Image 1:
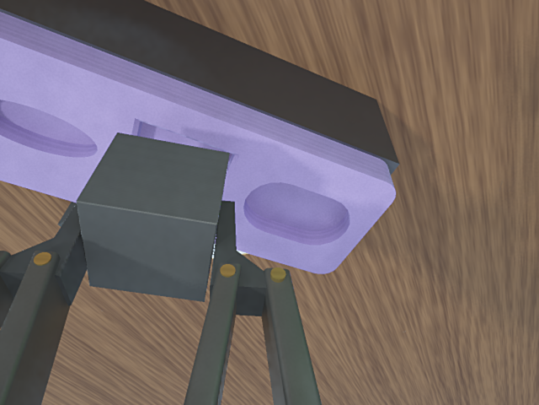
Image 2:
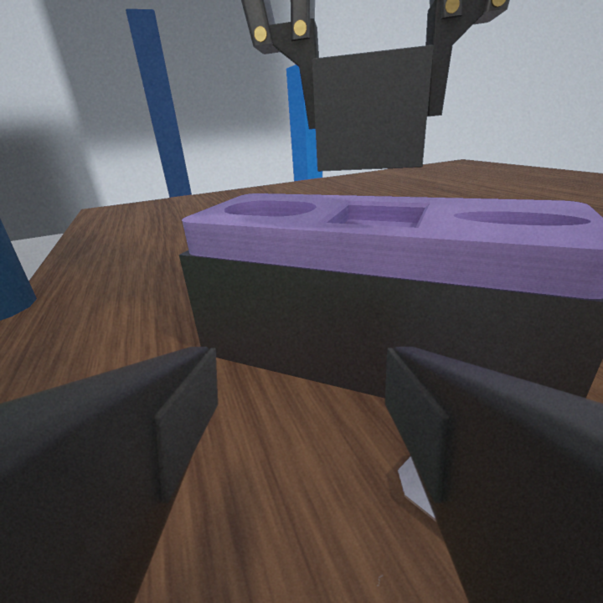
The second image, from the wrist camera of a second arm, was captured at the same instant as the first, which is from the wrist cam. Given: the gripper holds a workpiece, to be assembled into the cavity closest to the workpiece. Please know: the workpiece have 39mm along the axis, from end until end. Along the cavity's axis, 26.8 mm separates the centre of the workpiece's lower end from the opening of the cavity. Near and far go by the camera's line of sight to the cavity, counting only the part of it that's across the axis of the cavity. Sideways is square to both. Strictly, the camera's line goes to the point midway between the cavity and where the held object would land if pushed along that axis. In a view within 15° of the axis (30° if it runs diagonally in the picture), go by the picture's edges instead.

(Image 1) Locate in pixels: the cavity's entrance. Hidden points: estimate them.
(176, 176)

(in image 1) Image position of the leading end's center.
(172, 184)

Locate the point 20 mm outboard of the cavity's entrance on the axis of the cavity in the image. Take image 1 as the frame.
(166, 204)

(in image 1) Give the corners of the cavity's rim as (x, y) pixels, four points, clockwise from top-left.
(138, 123), (234, 157), (207, 219), (123, 193)

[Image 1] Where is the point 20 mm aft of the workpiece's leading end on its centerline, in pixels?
(160, 219)

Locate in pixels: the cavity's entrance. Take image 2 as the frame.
(377, 212)

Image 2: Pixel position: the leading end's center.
(370, 162)

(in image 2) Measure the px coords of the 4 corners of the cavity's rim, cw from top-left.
(323, 221), (348, 201), (425, 203), (414, 226)

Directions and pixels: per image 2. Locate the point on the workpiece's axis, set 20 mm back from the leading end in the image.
(371, 111)

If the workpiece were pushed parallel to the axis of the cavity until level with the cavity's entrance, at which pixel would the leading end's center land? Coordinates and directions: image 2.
(369, 221)

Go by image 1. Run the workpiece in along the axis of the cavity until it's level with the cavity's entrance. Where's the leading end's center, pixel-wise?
(185, 147)

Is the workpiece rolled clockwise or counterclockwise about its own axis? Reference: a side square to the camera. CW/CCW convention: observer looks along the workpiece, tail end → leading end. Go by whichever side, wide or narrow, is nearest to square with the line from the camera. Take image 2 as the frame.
Clockwise

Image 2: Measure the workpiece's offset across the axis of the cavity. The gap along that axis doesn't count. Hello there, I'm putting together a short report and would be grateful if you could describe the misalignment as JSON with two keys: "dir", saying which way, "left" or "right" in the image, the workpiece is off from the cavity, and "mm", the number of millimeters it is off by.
{"dir": "left", "mm": 3.8}

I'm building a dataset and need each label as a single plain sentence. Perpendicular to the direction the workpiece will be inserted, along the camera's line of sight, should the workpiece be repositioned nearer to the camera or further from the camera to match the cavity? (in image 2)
It should be repositioned further from the camera.

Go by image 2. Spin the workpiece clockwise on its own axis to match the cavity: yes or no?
Yes

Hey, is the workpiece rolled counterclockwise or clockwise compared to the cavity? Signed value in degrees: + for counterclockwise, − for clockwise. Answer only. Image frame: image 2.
11

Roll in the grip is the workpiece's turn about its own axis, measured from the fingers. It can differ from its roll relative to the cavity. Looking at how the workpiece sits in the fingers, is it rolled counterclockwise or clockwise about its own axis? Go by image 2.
Clockwise
